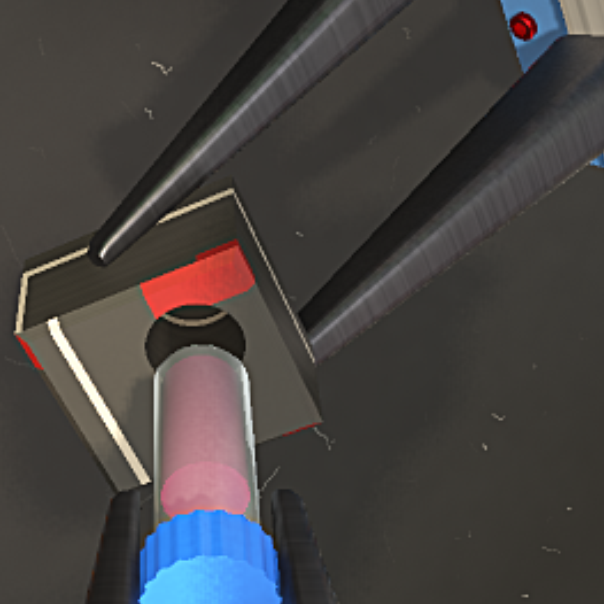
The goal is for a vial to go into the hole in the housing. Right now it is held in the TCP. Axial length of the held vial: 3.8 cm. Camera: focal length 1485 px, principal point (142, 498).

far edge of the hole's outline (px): (197, 387)
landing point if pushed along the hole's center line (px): (198, 308)
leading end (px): (200, 380)
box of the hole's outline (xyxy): [145, 303, 245, 387]

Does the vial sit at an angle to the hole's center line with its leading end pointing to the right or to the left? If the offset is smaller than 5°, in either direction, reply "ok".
ok

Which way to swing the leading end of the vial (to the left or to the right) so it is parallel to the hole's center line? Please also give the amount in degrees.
0°
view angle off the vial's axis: 35°
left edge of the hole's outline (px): (145, 348)
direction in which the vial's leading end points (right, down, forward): [0.01, -0.64, 0.77]
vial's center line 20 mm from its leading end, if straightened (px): (205, 491)
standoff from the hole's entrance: 15.4 mm
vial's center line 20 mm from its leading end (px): (205, 491)

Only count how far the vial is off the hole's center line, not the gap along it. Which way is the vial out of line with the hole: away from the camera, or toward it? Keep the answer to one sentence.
It is out of line toward the camera.

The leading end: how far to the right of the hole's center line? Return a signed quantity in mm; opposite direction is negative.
0.5

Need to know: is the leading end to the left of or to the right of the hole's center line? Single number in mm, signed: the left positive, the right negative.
-0.5
